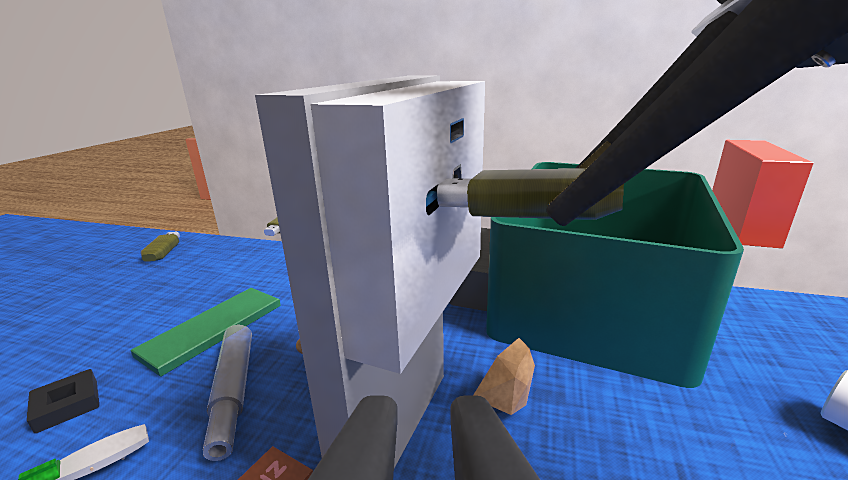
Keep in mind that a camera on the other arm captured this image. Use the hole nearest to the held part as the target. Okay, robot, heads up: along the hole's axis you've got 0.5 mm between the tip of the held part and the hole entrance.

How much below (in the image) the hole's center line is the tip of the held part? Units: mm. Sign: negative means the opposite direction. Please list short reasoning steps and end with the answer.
Tip at (443, 192), hole at (433, 199)
Gap along the axis ≈ 0.5 mm
Pushed straight in, it lands at (441, 192)
Its miss has a component of 8.0 px up in the image
Scale that way ≈ 3.39 px/mm
Offset = 8.0 / 3.39 = 2.4 mm
Final answer: -2.4
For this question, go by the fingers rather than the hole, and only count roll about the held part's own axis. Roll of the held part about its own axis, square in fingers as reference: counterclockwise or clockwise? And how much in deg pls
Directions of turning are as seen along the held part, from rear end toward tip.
3° counterclockwise
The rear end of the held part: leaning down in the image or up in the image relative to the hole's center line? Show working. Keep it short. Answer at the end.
Tip at (443, 192)
30 mm back along its center line: (545, 192)
If it were straight, that would be at (545, 202)
The difference has a component of 9.9 px up in the image
At about 3.67 px/mm, that's 9.9 / 3.67 = 2.7 mm
Its rear end leans asin(2.7 / 30) = 5° that way, so its tip points down in the image
Final answer: up
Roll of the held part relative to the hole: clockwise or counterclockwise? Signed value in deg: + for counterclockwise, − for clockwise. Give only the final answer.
-1
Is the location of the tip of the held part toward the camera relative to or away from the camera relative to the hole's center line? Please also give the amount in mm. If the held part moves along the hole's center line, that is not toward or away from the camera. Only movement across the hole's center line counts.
6.3 mm away
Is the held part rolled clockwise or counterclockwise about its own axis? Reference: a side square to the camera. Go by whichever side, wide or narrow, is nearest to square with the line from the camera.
counterclockwise
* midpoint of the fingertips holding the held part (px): (560, 204)
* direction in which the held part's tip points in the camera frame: [-0.91, -0.05, 0.41]
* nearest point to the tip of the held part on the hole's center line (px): (435, 199)
